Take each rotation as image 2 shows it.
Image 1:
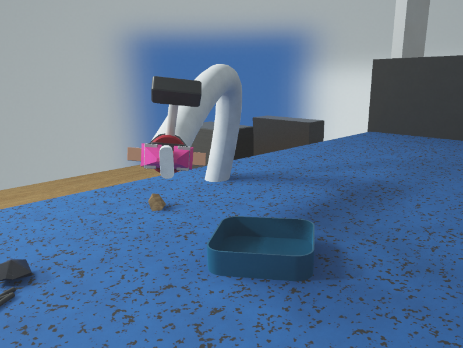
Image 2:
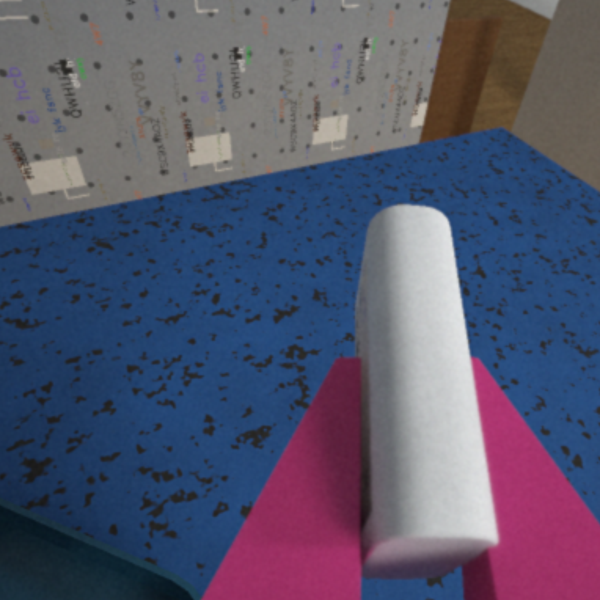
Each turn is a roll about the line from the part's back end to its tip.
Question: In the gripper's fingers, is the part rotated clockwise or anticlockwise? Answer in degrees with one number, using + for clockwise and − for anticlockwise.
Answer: 7
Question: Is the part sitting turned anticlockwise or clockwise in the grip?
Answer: Clockwise
